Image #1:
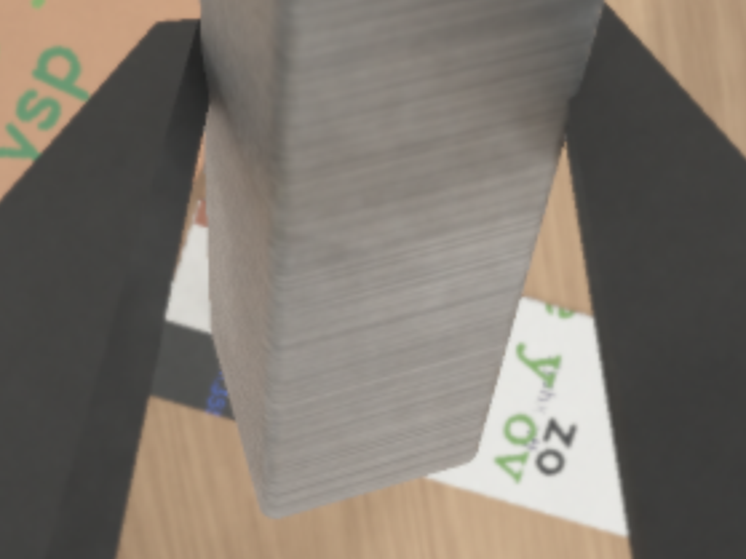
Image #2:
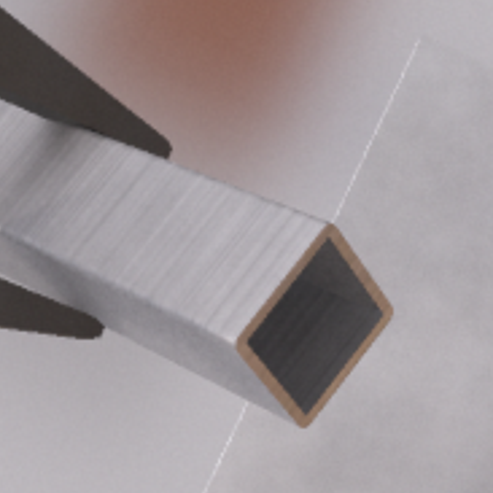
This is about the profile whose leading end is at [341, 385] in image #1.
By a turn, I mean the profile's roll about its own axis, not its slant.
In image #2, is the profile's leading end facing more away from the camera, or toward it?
Toward

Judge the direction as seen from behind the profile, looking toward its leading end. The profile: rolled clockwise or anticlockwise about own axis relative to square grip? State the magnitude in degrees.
Anticlockwise, 16 degrees

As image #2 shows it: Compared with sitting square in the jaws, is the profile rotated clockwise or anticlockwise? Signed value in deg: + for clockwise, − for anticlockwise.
+16
